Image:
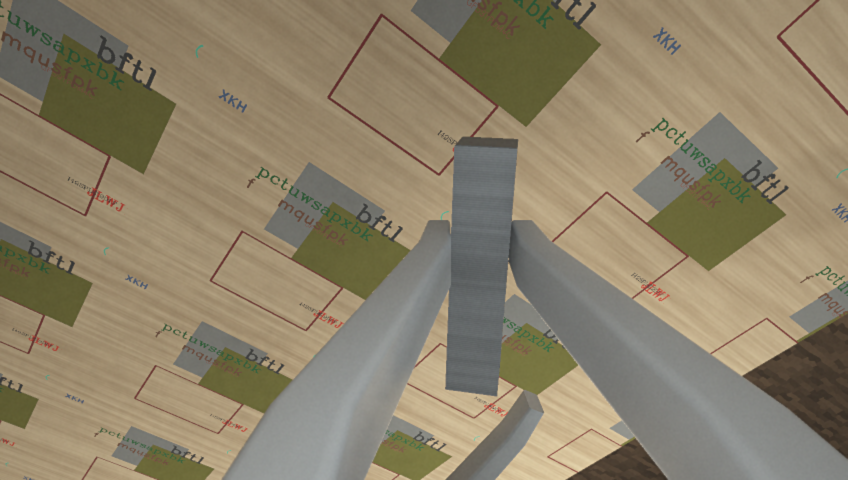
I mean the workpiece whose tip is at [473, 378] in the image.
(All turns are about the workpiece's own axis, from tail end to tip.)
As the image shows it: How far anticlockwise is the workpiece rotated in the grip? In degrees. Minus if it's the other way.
-9
